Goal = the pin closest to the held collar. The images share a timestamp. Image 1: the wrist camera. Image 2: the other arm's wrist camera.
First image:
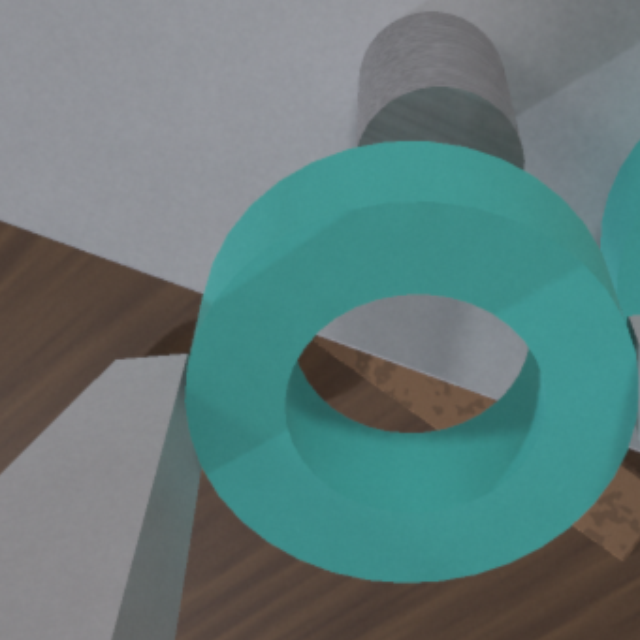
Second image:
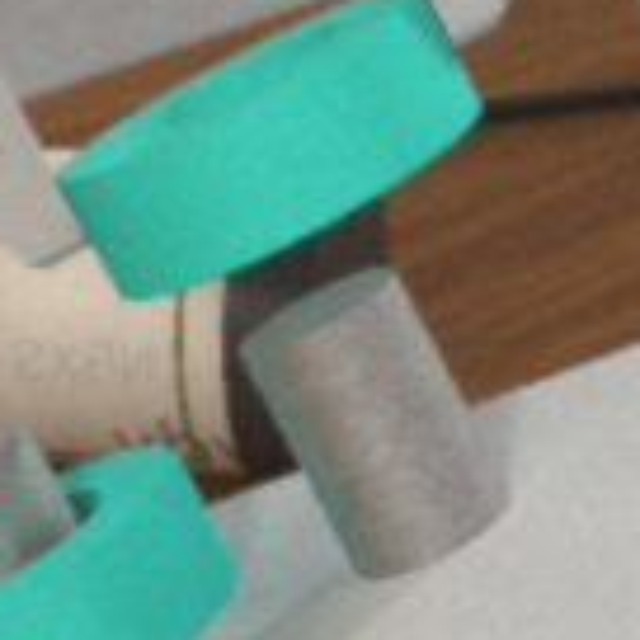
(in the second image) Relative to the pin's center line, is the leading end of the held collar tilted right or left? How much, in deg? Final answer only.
right, 1 degree
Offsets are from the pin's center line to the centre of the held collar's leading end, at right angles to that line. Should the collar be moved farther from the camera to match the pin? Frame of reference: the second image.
No
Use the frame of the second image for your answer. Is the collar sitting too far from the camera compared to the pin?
Yes
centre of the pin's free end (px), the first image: [440, 168]
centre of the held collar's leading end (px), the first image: [412, 334]
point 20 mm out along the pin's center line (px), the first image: [449, 266]
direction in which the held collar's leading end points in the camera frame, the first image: [-0.11, -0.54, 0.83]
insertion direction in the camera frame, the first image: [-0.10, -0.54, 0.84]
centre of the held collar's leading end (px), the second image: [299, 199]
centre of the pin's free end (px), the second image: [316, 310]
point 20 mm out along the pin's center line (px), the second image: [212, 113]
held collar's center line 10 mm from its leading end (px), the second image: [250, 106]
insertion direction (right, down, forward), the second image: [0.46, 0.88, 0.10]
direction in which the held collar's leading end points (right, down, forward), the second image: [0.47, 0.88, 0.10]
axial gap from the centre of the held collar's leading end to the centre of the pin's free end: 7 mm
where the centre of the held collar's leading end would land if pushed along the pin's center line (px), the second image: [335, 268]
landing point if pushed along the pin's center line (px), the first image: [411, 297]
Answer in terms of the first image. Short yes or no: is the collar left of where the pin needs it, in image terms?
Yes
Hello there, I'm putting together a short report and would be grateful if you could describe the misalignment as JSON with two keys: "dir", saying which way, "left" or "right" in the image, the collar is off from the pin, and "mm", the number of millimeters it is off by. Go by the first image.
{"dir": "left", "mm": 4}
